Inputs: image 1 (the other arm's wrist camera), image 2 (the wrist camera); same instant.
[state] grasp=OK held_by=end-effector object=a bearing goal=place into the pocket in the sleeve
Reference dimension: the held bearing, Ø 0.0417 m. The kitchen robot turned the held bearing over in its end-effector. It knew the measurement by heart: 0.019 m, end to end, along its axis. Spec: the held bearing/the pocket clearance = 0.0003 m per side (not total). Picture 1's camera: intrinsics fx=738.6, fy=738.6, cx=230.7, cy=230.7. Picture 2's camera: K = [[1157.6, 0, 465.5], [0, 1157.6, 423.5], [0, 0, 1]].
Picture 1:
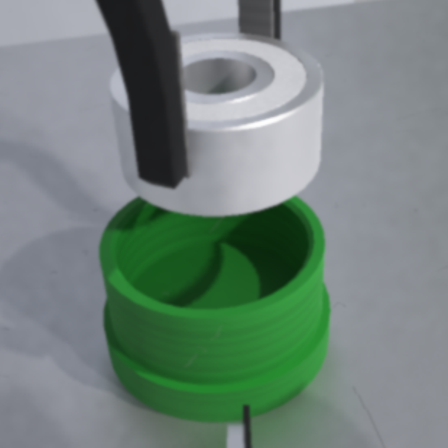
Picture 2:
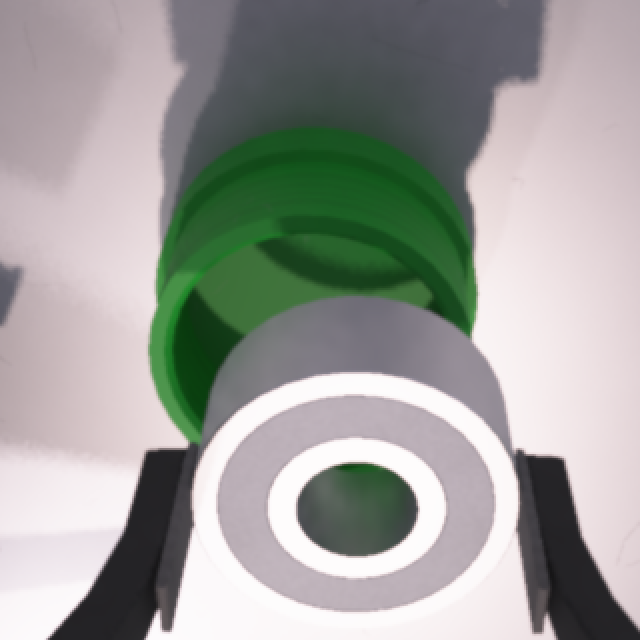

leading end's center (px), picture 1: x=220, y=156
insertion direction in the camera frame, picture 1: [0.04, 0.79, 0.62]
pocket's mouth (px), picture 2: x=313, y=364
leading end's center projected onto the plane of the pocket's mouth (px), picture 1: x=224, y=219

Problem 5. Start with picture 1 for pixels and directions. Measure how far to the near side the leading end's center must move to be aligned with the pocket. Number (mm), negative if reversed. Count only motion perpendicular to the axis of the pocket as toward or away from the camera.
6.4

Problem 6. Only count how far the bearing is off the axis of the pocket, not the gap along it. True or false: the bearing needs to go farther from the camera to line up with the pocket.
False

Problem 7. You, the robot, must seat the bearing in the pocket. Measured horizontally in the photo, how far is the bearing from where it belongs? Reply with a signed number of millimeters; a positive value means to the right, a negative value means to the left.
+3.0 mm
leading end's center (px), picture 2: x=359, y=427
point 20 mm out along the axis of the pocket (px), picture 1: x=206, y=160
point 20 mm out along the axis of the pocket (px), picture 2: x=307, y=440
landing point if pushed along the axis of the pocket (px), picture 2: x=360, y=365
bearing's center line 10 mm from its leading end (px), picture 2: x=358, y=470
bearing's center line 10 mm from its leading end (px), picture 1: x=218, y=114
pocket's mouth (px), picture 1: x=211, y=238

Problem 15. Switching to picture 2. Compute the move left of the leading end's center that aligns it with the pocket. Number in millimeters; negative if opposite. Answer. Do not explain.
7.1

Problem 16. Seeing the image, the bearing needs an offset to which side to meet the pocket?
The left
